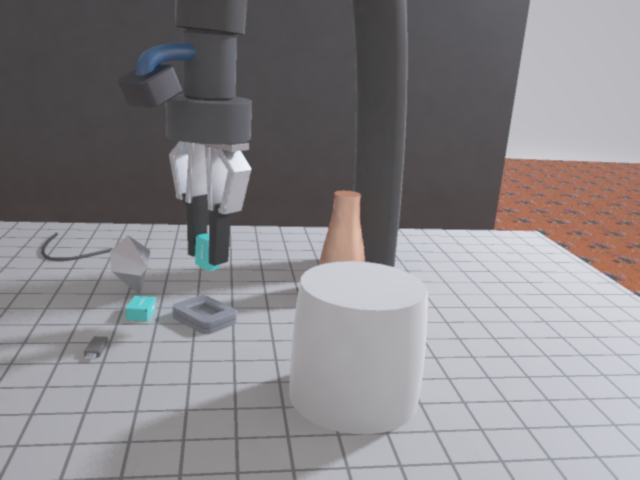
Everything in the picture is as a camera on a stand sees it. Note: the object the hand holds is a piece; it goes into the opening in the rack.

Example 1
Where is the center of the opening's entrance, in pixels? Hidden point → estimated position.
(205, 308)
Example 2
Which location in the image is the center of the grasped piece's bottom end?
(207, 266)
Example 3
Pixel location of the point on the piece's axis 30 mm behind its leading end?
(208, 238)
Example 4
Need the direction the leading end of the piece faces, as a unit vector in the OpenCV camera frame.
[-0.12, 0.93, 0.35]
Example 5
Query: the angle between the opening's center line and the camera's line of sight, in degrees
65 deg
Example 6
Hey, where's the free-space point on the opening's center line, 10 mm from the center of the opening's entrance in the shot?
(205, 299)
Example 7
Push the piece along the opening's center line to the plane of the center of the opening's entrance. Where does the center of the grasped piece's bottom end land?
(206, 308)
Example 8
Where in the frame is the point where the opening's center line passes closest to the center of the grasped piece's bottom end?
(205, 266)
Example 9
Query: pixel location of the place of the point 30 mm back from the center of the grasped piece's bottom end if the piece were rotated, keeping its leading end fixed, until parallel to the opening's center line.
(207, 238)
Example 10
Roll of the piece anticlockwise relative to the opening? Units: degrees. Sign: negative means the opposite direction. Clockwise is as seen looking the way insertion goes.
0
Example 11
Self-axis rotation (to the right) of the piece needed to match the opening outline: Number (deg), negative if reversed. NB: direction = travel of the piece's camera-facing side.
0
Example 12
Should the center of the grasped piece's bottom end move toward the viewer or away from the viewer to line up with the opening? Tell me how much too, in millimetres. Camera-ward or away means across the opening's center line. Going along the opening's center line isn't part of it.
Hard to tell from this view: probably between 5 mm toward and 6 mm away. A closer look or another angle would help.
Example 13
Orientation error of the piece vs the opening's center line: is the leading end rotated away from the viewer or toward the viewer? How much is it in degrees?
away, 3 deg
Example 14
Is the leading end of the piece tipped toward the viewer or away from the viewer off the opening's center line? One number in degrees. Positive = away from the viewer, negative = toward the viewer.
3
